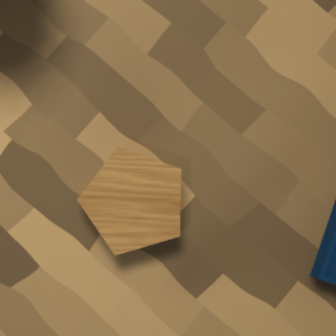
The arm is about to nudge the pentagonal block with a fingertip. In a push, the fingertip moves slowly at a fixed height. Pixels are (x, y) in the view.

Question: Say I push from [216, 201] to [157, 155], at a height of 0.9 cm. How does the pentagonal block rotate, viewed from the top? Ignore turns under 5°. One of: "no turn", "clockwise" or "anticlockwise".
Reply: anticlockwise
